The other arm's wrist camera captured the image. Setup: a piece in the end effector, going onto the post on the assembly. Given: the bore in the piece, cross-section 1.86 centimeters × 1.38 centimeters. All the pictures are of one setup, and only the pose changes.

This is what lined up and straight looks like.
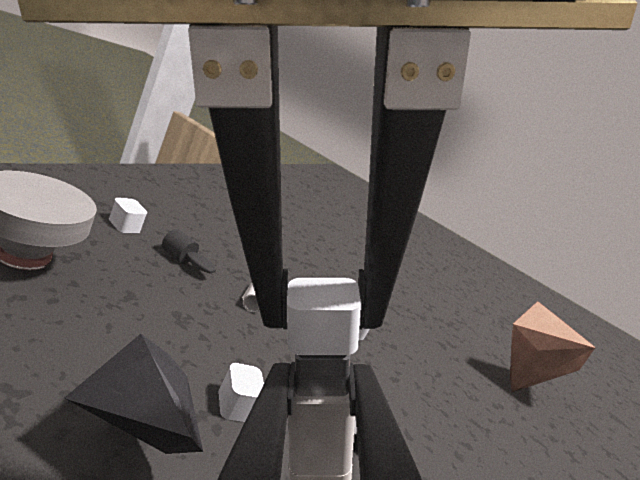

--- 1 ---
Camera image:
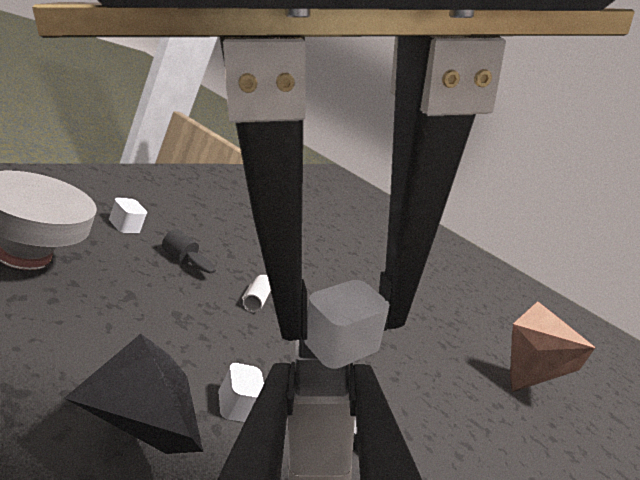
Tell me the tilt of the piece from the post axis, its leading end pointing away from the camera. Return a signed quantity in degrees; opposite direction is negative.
2
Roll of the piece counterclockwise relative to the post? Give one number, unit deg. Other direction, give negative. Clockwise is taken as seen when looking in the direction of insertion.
34
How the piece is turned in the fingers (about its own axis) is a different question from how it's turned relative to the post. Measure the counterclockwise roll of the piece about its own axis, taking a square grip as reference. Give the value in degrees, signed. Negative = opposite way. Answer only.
23
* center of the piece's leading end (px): (341, 343)
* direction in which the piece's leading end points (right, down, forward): [-0.11, 0.86, 0.50]

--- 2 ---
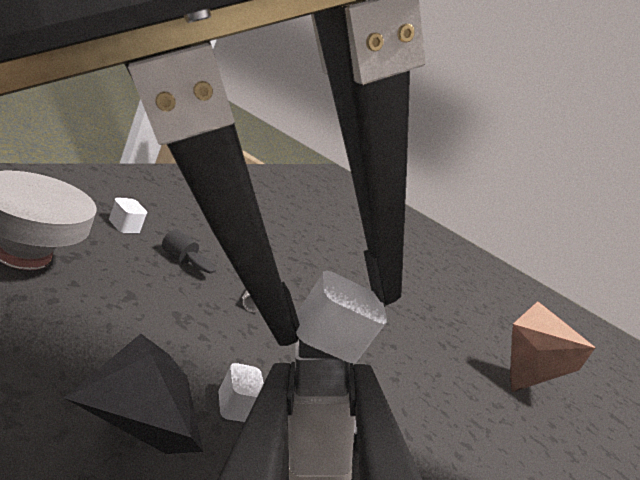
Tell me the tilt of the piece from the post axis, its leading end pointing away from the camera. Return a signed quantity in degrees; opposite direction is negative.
-3
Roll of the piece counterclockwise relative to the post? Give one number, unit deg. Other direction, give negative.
0
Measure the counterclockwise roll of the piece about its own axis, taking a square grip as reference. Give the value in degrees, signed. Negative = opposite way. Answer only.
-24
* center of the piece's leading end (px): (326, 336)
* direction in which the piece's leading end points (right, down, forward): [-0.49, 0.78, 0.38]
